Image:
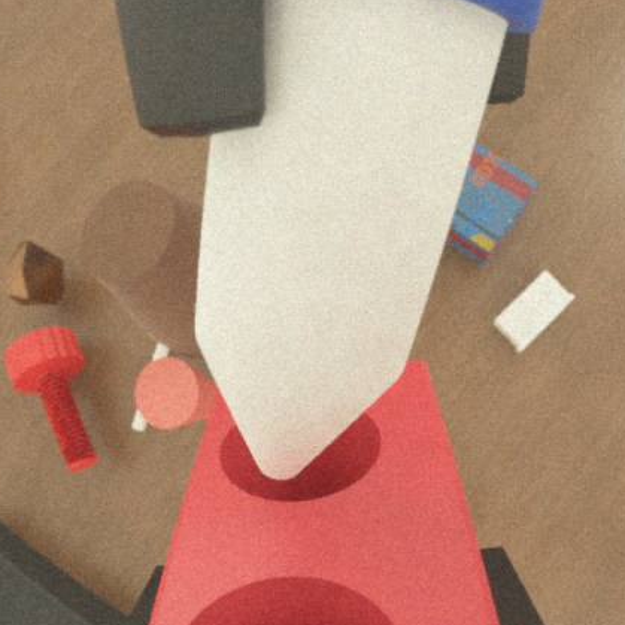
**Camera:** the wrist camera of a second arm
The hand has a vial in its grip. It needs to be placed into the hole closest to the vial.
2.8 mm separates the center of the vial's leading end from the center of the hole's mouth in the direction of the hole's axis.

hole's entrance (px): (299, 443)
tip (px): (279, 463)
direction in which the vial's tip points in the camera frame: [-0.20, 0.81, 0.55]
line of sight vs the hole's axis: 51°
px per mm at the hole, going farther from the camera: 3.8
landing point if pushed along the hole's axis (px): (281, 476)
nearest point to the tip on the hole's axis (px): (297, 430)
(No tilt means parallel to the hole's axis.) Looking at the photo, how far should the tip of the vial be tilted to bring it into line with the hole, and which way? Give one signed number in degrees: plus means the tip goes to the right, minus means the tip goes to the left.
14°
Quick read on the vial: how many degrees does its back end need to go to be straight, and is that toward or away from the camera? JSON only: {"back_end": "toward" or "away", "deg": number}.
{"back_end": "away", "deg": 8}
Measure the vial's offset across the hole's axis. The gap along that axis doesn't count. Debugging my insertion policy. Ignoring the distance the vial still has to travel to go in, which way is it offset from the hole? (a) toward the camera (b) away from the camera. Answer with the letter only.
a
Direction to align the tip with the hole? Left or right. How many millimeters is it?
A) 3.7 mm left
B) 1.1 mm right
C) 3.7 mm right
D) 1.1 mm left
C
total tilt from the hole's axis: 16°
